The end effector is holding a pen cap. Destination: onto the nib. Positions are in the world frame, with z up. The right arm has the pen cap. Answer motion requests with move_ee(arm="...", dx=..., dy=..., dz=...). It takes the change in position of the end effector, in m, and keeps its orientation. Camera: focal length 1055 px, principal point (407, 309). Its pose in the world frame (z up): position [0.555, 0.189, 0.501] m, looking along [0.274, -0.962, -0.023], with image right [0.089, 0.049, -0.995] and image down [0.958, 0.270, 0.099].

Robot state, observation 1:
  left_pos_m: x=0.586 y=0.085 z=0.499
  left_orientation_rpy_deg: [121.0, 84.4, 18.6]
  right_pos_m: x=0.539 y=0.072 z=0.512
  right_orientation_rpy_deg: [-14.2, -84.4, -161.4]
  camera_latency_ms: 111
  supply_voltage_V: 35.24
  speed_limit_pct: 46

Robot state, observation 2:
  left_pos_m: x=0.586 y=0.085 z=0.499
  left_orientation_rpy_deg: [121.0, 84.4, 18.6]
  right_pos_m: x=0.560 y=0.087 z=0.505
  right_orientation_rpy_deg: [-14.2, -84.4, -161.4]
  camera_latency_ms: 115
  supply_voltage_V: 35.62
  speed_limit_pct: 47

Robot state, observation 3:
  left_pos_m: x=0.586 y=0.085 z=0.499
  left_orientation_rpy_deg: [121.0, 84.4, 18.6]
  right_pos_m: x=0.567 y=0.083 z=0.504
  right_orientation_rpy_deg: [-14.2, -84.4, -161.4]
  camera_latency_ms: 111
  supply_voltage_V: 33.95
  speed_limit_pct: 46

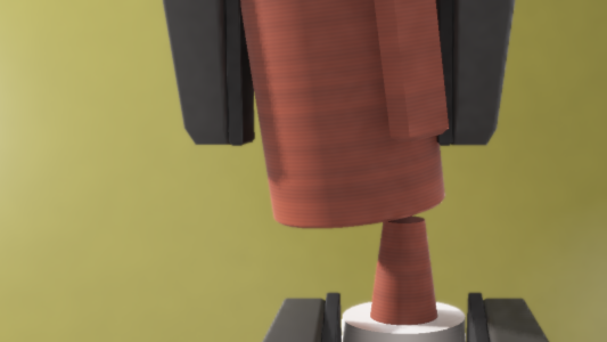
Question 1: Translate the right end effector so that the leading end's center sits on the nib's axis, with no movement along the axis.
move_ee(arm="right", dx=0.000, dy=0.000, dz=-0.004)
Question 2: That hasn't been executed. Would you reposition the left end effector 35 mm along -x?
move_ee(arm="left", dx=-0.035, dy=0.000, dz=0.000)
